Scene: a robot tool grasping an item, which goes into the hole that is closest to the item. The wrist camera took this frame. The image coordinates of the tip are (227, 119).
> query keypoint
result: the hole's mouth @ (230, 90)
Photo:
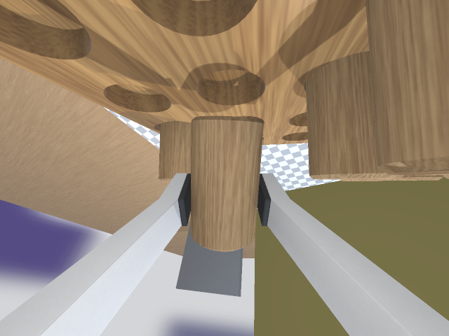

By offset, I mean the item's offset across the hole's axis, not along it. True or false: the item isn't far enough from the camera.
True
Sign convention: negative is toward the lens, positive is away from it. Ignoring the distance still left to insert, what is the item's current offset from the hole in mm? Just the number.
-6.8
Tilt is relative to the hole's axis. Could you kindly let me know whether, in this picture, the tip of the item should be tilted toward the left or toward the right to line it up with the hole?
The tip should be tilted toward the left.
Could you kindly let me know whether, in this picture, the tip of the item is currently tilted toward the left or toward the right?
The tip is tilted toward the right.
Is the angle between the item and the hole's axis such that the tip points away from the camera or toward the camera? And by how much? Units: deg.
Toward, 15°
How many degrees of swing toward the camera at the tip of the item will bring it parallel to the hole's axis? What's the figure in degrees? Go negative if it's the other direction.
-15
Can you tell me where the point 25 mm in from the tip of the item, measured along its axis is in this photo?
(225, 176)
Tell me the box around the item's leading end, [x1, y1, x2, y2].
[194, 115, 260, 121]
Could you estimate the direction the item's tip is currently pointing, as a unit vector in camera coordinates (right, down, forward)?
[0.04, -0.98, -0.18]
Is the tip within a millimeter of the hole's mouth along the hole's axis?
No
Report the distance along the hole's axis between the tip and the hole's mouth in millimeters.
16.3 mm
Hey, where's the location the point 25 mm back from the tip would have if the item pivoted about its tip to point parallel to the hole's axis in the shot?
(227, 178)
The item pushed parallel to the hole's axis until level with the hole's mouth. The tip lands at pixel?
(227, 82)
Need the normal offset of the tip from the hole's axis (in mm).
7.0 mm
